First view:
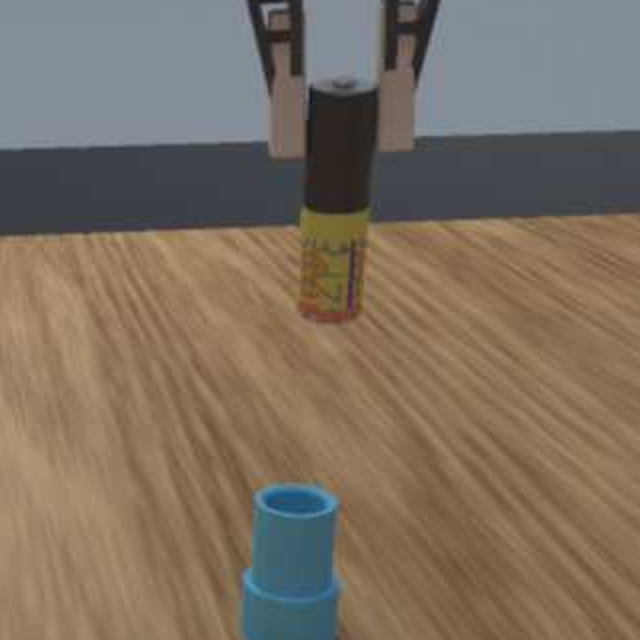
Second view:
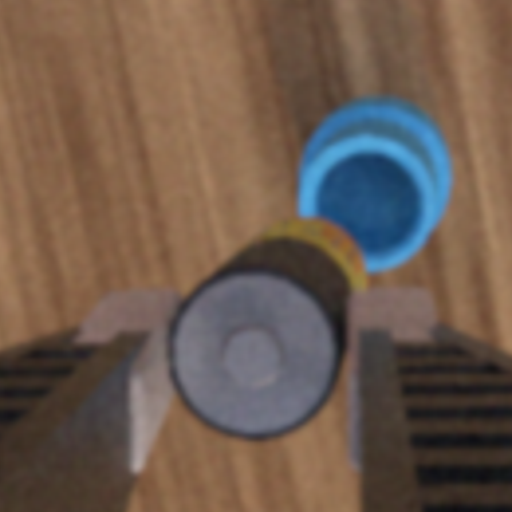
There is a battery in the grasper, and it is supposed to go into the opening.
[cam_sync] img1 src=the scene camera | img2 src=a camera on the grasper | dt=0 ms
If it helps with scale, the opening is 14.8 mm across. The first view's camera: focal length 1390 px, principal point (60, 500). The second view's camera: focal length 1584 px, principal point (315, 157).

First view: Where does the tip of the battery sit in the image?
(328, 313)
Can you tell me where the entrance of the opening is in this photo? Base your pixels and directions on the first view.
(296, 500)
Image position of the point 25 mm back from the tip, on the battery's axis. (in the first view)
(335, 203)
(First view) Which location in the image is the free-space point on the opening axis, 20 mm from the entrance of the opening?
(301, 420)
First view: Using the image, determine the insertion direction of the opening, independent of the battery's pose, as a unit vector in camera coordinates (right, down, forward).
[0.01, 0.91, 0.41]
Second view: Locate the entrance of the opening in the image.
(367, 204)
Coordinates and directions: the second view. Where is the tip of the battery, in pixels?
(303, 279)
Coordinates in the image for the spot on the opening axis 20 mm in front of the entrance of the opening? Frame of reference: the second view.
(358, 231)
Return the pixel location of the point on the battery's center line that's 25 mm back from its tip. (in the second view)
(282, 310)
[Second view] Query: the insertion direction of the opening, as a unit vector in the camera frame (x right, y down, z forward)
[0.09, -0.14, 0.99]
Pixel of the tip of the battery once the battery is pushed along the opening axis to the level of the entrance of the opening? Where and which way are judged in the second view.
(334, 208)
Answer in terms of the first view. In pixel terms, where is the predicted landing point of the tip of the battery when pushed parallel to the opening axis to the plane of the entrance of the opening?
(315, 499)
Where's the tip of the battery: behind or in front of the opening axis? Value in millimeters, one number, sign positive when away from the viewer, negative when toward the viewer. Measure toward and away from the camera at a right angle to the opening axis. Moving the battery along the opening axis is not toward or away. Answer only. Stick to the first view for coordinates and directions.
1.0
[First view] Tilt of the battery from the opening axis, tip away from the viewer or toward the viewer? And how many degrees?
6° away
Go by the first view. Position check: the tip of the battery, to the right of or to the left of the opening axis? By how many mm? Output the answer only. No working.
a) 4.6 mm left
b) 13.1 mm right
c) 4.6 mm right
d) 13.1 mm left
c
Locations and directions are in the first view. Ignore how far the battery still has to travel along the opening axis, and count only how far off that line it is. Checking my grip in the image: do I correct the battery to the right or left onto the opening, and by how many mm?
Left, 4.6 mm
